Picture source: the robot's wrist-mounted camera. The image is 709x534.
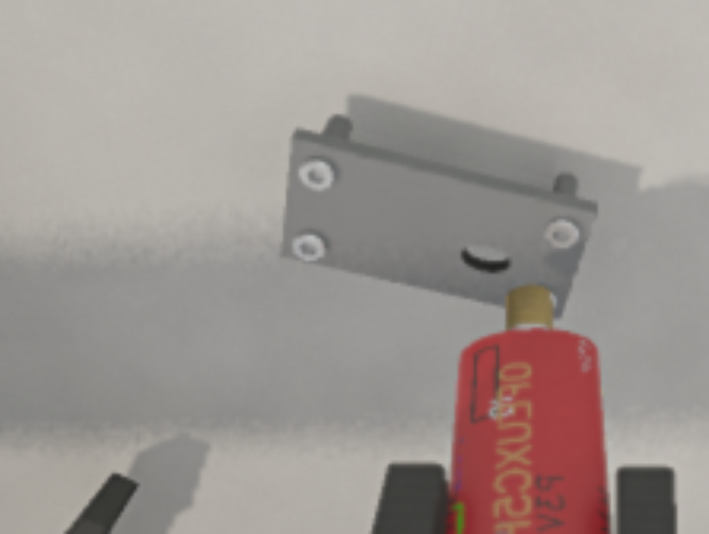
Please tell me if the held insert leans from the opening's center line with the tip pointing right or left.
Left
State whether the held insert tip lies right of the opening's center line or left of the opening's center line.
Right
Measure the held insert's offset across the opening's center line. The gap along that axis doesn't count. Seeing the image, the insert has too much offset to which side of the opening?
The right
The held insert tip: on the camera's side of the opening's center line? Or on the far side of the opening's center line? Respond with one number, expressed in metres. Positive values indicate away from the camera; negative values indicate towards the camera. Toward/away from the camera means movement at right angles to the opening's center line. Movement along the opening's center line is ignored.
-0.002
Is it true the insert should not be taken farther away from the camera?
No
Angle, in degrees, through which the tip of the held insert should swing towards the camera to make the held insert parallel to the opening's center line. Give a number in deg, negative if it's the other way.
-1
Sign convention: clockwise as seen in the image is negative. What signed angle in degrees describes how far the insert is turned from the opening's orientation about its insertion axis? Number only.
19
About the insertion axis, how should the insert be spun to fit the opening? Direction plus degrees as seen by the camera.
CW 19°
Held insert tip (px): [529, 295]
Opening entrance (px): [485, 259]
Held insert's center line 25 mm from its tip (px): [528, 391]
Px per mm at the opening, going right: 5.1
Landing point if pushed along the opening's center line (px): [533, 258]
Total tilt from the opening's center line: 5°
